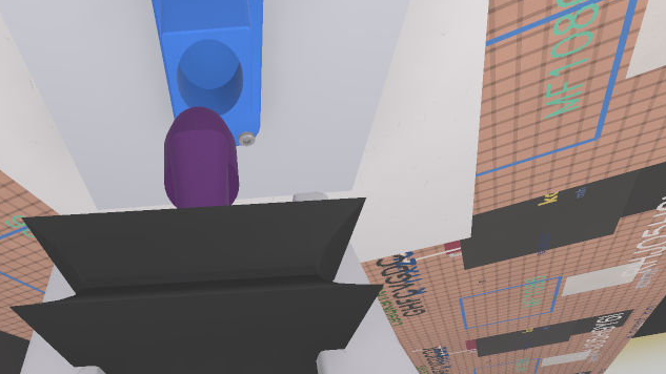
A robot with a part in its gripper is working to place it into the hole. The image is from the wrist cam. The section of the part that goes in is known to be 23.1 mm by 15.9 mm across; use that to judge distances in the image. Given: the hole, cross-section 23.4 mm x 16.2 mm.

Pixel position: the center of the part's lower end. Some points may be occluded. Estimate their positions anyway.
(200, 139)

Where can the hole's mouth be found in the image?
(210, 81)

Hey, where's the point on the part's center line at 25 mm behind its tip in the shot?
(204, 235)

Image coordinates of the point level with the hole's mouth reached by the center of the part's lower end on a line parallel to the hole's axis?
(196, 75)

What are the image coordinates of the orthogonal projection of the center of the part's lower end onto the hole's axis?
(214, 145)

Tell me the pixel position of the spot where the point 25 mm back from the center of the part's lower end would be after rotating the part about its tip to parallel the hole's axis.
(204, 235)

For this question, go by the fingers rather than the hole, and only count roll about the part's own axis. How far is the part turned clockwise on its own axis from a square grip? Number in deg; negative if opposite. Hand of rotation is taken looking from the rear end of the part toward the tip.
1

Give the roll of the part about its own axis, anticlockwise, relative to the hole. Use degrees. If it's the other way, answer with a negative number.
-1

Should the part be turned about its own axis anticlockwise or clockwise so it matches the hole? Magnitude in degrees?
1° anticlockwise

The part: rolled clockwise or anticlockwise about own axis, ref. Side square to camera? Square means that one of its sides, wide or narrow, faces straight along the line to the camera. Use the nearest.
anticlockwise

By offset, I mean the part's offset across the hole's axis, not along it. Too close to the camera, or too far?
Too close.

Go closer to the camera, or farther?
Farther.
